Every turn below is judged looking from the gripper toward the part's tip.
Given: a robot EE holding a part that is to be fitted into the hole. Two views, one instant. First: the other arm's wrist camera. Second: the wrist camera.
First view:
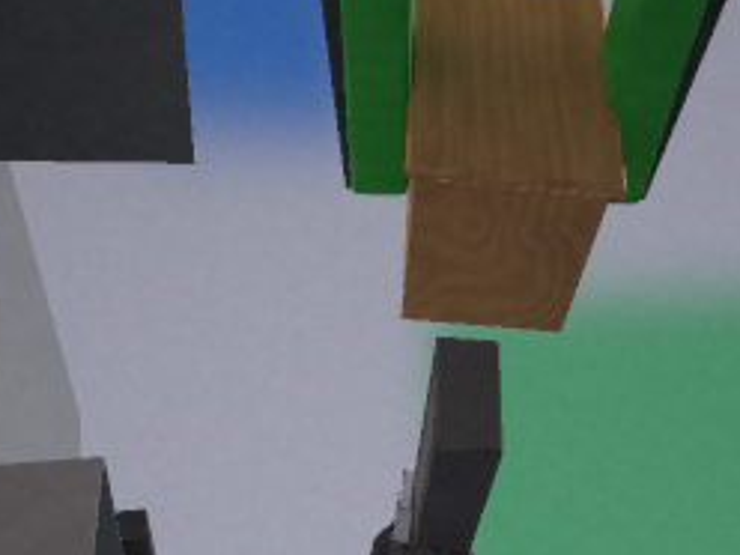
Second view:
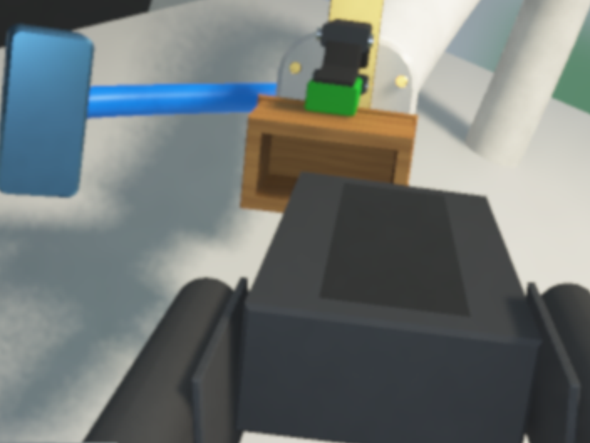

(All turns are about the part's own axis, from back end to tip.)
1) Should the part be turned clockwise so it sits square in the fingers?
no
